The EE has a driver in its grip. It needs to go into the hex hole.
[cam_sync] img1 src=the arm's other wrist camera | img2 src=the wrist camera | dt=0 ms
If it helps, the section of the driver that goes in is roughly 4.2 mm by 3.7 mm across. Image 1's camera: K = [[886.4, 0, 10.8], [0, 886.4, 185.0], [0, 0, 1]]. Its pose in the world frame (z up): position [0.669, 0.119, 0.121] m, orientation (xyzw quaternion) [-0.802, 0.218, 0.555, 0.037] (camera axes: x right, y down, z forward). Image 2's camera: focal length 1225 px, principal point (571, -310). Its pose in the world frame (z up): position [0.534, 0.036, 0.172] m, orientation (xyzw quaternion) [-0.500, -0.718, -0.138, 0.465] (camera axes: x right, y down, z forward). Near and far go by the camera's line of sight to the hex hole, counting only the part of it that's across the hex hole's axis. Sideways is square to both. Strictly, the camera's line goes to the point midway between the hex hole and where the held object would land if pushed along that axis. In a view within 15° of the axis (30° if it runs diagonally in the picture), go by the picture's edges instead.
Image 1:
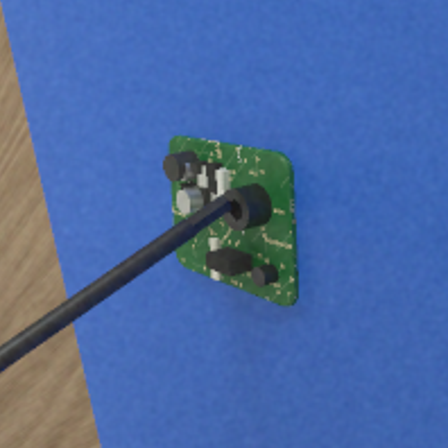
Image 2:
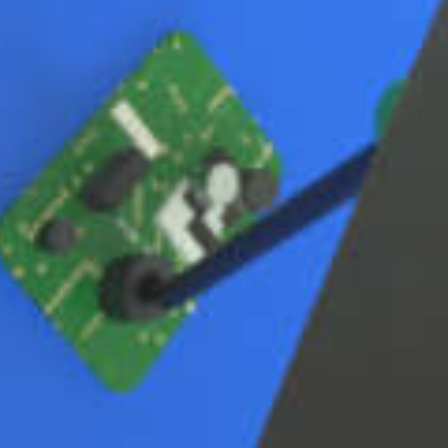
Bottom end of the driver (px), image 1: (225, 202)
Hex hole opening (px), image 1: (234, 209)
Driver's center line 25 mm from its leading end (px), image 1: (133, 266)
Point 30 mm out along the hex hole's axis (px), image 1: (111, 239)
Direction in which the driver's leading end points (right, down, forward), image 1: [0.81, -0.51, 0.27]
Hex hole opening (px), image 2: (150, 287)
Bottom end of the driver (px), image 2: (168, 297)
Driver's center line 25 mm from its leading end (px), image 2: (244, 247)
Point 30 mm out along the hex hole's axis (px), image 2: (294, 286)
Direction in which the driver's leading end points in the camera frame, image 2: [-0.59, 0.55, 0.59]
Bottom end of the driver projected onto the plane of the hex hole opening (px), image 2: (158, 297)
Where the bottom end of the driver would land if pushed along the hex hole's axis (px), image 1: (233, 200)

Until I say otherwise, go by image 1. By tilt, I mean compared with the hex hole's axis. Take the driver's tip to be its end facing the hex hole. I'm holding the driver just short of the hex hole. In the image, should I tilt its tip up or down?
Down

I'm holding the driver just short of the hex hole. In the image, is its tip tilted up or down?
Up

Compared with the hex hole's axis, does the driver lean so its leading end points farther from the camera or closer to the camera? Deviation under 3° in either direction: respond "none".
Closer

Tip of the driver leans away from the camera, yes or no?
No
